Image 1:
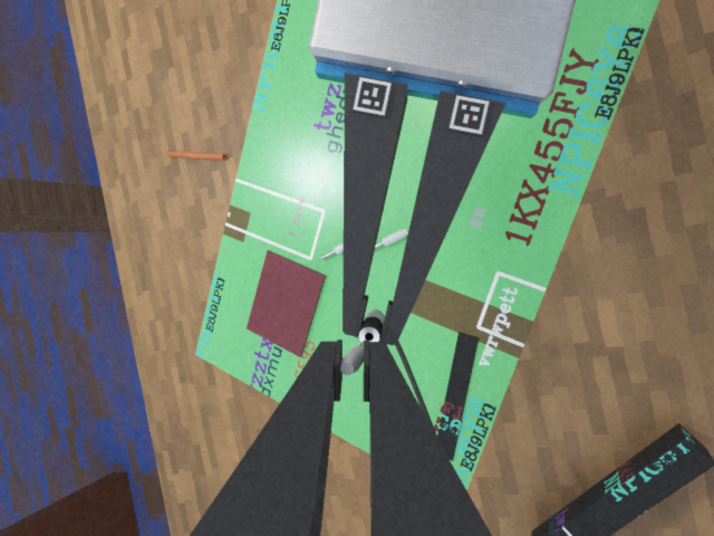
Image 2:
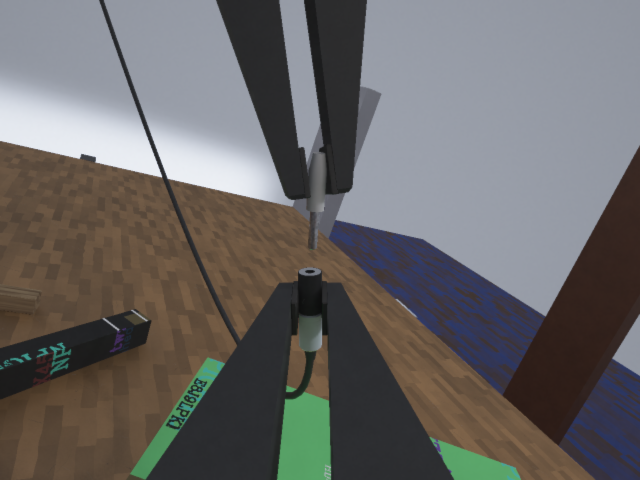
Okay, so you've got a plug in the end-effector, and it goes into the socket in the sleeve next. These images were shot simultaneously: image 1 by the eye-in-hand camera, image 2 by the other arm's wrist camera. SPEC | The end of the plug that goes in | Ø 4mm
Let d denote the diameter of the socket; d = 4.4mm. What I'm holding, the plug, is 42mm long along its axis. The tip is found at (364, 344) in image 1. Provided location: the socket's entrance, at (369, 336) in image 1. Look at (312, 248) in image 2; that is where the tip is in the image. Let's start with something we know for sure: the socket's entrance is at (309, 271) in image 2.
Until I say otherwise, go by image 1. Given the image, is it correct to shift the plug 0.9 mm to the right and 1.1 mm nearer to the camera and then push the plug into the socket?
Not yet. Tilt the plug's rear end 5° to the right and 4° further from the camera, pivoting on its tip. Then make that move, and push it straight in.
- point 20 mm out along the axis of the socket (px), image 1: (364, 350)
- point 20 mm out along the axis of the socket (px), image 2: (309, 228)
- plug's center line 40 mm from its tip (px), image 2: (318, 157)
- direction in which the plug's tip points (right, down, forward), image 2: [-0.07, 0.93, 0.36]
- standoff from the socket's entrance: 10.3 mm
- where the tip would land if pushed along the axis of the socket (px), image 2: (312, 270)
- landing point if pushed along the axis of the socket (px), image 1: (366, 338)

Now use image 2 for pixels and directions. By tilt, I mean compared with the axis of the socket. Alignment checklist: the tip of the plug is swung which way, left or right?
left

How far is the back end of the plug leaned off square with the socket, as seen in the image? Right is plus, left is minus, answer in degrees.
4°
